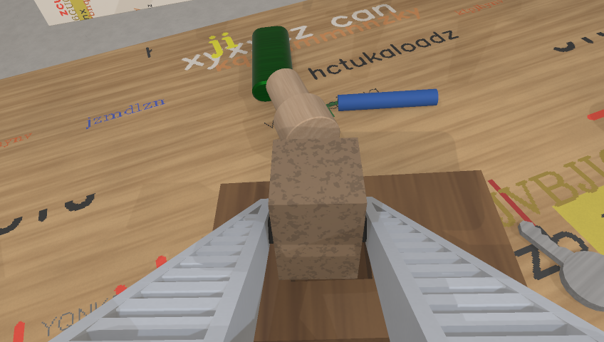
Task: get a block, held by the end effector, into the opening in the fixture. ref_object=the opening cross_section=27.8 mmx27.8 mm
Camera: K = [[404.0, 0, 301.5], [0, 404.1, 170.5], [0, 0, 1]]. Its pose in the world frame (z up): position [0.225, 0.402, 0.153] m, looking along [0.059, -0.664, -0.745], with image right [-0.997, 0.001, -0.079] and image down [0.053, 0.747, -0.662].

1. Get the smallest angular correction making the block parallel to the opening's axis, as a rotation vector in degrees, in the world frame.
[-2, 3, 0]

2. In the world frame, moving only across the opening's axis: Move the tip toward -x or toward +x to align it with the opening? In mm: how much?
4.2 mm -x

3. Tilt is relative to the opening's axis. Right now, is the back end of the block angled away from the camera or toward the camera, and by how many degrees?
Away from the camera, 2 degrees

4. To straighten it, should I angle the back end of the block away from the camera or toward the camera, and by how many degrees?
Toward the camera, 2 degrees

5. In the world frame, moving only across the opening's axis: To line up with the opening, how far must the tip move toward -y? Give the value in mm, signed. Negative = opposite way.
+6.7

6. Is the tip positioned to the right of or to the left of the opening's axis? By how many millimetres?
4.3 mm left

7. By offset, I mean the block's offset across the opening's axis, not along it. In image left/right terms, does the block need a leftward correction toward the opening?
No

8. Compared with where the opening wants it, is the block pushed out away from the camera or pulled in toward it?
Pulled in

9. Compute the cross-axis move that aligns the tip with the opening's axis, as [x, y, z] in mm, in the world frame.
[-4.2, -6.7, 0.0]

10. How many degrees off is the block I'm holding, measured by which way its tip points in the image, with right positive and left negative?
-3°

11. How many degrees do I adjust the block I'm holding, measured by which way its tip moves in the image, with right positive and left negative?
3°

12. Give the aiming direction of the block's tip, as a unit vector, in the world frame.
[0.05, 0.04, -1.00]

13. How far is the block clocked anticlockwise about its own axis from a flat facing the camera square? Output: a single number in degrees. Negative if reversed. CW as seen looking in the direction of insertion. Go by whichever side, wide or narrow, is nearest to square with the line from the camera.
+1

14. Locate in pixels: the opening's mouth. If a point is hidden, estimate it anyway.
(329, 244)

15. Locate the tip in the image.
(317, 246)

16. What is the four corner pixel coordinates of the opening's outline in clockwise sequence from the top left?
(292, 215), (364, 211), (372, 278), (290, 281)

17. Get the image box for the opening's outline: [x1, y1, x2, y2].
[290, 211, 372, 281]

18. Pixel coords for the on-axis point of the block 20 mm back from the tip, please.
(316, 208)

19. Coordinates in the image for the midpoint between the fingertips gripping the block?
(316, 208)

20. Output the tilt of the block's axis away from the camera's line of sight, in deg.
34

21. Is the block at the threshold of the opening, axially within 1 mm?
No

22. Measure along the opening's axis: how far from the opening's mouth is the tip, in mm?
10.5 mm

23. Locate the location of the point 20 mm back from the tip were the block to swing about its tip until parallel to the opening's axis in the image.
(313, 210)

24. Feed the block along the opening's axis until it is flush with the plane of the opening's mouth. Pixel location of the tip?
(318, 261)
